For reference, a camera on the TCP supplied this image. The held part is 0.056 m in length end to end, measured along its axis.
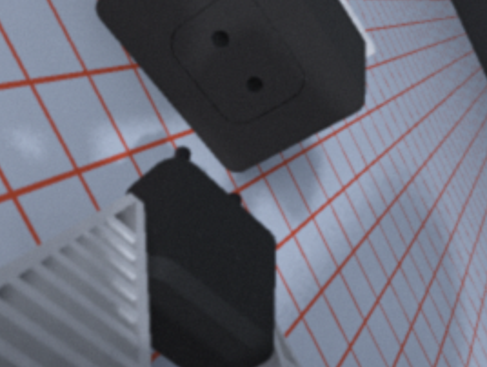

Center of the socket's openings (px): (237, 63)
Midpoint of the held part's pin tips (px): (209, 175)
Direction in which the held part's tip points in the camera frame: [0.11, -0.67, 0.73]
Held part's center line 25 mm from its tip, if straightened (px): (191, 238)
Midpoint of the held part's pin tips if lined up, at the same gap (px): (204, 175)
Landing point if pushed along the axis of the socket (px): (241, 62)
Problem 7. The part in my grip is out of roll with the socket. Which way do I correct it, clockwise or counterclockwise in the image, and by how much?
Clockwise, by 7°.
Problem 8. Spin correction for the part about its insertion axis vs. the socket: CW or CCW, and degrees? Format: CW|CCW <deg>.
CW 7
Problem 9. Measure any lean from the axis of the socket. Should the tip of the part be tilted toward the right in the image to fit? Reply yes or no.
yes
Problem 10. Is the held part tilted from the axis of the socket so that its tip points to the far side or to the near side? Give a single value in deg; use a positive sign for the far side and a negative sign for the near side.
3
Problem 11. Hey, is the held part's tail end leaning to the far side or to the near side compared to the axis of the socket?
Near side
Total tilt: 5°
